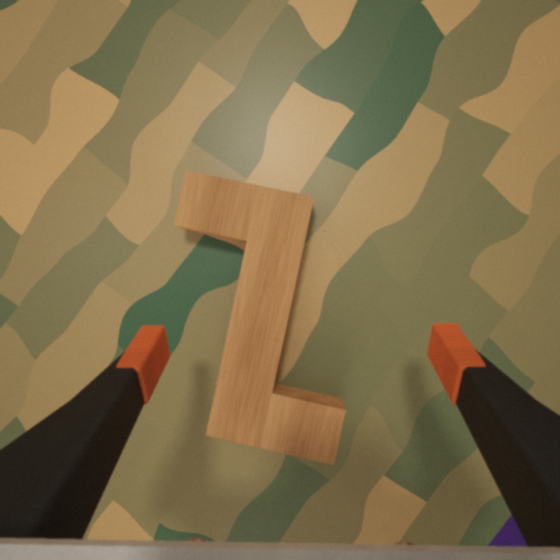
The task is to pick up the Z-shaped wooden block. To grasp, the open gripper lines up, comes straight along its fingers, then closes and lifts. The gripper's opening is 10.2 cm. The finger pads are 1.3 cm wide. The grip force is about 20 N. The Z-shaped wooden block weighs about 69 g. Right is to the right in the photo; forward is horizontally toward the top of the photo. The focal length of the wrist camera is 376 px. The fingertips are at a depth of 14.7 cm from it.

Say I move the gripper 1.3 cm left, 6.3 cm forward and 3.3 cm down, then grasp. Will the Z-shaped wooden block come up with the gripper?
No
